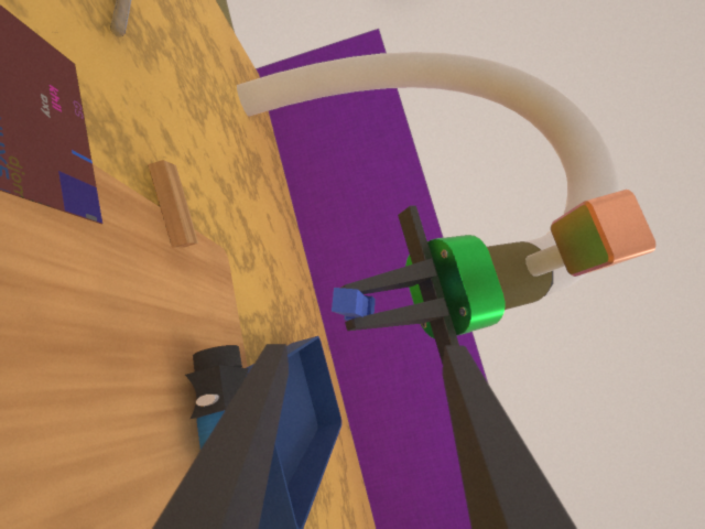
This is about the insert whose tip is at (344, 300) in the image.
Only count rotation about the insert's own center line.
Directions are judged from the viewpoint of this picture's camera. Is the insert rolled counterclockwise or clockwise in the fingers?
clockwise

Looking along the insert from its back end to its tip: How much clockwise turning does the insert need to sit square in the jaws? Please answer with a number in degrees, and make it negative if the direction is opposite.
20
